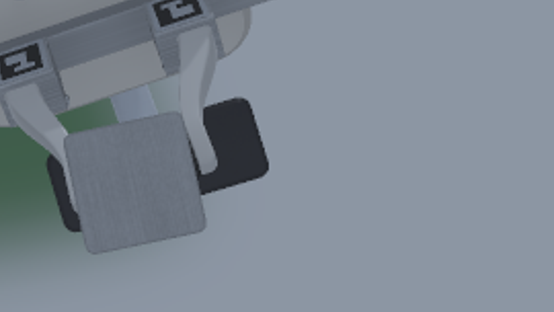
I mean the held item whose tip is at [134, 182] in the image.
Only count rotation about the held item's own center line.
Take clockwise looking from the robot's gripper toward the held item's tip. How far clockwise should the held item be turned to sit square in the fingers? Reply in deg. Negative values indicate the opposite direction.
6

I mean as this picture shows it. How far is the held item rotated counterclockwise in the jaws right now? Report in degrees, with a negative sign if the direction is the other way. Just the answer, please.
-6

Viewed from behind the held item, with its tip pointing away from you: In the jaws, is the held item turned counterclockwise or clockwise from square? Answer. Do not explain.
Counterclockwise
